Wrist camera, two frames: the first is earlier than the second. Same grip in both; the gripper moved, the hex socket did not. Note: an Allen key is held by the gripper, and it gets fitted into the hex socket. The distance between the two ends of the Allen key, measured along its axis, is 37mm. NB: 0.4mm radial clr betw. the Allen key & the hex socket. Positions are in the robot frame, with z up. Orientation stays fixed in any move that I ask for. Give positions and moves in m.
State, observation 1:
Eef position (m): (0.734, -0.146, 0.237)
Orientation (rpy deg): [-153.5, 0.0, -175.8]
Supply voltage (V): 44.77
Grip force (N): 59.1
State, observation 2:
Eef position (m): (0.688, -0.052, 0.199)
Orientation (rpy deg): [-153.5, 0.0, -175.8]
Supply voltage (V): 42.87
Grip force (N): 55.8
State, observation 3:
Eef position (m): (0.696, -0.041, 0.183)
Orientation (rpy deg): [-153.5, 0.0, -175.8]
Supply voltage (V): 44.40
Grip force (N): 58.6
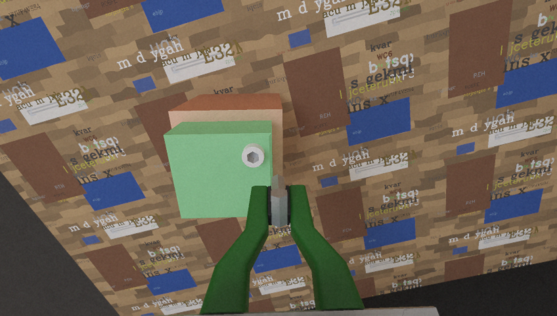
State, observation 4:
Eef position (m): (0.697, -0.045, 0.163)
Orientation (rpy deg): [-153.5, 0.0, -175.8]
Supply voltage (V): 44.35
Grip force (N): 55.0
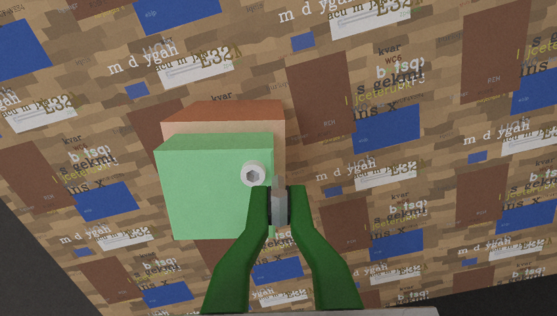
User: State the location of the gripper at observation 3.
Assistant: (0.696, -0.041, 0.183)
